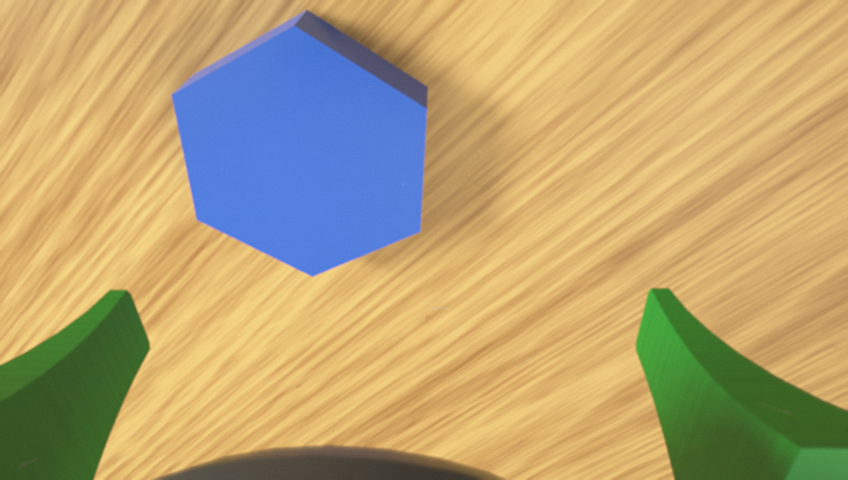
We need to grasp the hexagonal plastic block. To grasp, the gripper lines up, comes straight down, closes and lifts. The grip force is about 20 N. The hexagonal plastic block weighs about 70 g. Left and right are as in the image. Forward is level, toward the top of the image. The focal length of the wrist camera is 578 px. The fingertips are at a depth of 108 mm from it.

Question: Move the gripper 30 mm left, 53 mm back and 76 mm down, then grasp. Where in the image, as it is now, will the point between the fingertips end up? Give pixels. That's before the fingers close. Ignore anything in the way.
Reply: [324, 284]

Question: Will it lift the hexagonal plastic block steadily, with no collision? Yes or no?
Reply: No
